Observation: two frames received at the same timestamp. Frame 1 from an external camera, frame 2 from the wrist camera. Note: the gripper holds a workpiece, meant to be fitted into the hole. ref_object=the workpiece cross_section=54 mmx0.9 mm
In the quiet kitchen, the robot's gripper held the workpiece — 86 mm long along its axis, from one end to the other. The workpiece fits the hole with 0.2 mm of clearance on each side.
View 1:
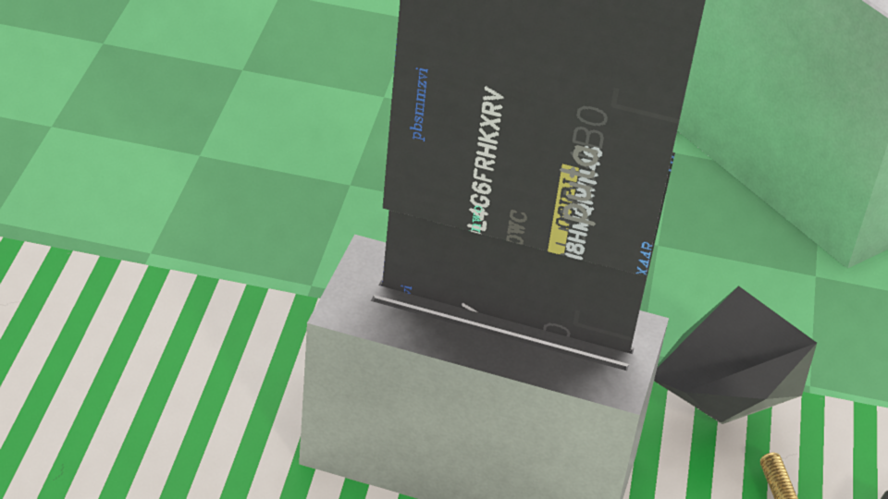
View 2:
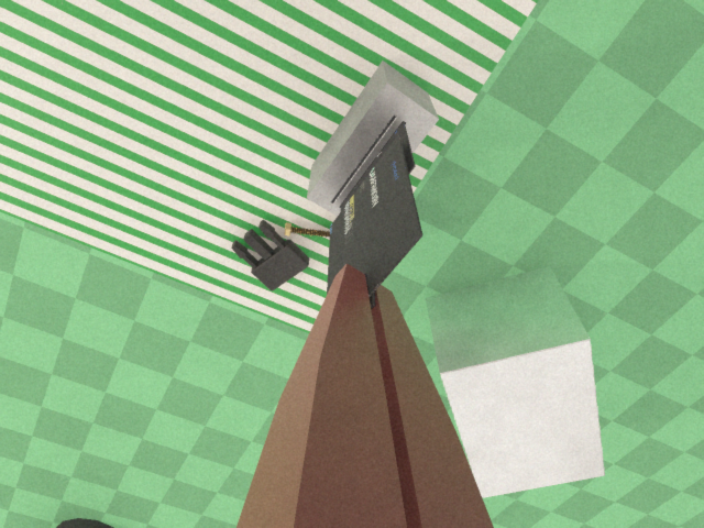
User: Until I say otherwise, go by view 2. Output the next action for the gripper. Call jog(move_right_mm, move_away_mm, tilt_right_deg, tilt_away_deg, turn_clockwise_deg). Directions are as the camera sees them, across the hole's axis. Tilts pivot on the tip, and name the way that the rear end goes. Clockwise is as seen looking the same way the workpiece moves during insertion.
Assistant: jog(0.0, 0.0, 0, 0, 0)

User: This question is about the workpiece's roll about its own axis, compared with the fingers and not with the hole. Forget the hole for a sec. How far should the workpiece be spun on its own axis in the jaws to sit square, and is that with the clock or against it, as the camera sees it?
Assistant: 3 degrees with the clock
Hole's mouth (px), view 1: (498,332)
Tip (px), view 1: (512,241)
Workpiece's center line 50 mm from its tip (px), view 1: (544,29)
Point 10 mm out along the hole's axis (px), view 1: (504,296)
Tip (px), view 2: (363,182)
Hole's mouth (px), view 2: (362,161)
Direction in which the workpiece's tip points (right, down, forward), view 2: [0.00, -0.56, 0.83]
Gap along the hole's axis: 24.9 mm
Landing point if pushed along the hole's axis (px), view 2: (362,161)
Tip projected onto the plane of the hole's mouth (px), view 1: (498,332)
